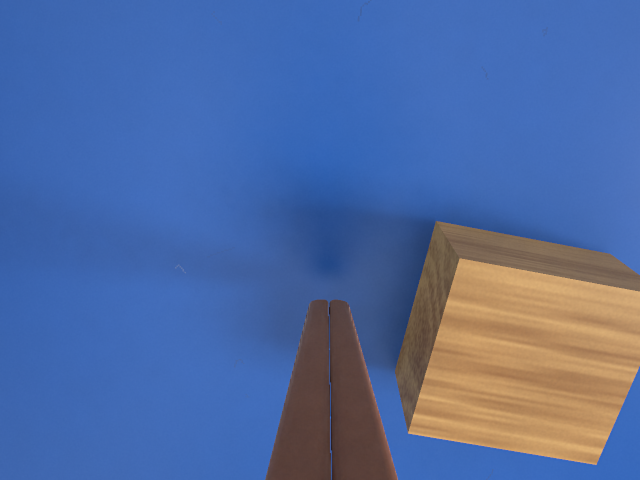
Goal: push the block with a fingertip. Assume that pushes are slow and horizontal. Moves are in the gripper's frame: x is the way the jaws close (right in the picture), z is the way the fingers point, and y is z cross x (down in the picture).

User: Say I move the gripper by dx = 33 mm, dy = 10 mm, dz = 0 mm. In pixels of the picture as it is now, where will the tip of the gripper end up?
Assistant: (451, 344)

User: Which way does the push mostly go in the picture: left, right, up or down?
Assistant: right

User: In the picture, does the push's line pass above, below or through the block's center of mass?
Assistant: Below it

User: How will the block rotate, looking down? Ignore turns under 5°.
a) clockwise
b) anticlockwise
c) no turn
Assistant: b
